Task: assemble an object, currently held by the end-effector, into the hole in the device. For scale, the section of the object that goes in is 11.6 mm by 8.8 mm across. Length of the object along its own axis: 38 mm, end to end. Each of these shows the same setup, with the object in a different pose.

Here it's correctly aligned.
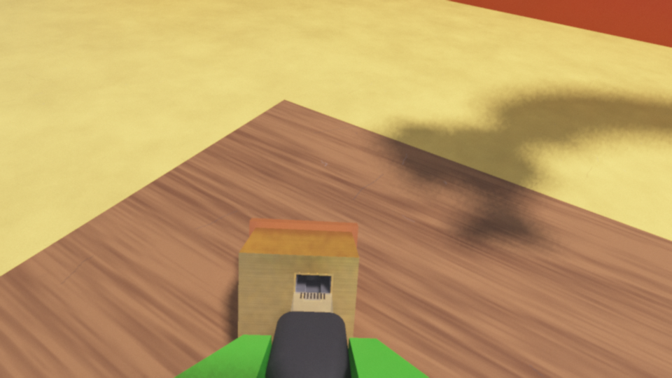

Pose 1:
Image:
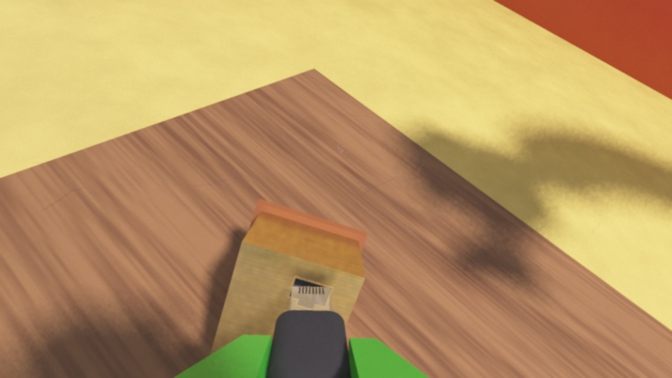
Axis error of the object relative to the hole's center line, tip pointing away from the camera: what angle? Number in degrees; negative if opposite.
1

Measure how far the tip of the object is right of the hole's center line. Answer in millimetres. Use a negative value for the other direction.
0.3

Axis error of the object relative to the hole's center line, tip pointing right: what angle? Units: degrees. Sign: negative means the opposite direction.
-3

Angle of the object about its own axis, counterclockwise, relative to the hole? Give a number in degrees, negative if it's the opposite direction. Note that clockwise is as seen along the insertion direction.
15

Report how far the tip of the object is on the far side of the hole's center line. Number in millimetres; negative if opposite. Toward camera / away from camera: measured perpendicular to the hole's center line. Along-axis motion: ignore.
-2.2

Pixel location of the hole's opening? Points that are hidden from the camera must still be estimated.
(310, 292)
